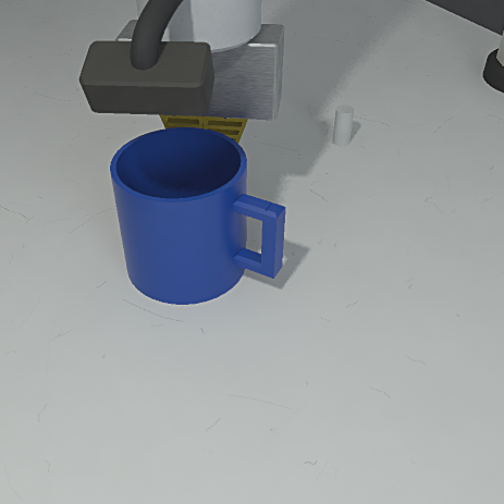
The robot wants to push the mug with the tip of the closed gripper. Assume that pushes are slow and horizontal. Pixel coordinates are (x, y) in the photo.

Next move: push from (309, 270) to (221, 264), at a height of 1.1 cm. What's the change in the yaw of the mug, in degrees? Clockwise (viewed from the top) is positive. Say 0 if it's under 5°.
11
